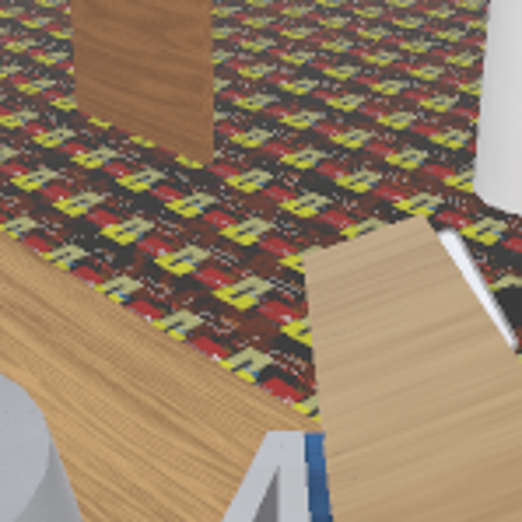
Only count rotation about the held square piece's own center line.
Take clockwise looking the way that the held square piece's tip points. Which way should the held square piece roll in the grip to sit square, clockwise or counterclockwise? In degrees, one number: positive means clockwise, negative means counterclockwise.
20
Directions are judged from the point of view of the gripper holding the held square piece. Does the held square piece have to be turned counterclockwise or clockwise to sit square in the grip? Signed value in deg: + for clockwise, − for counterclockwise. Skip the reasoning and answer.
20
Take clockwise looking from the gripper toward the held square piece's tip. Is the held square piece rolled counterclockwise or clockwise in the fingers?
counterclockwise
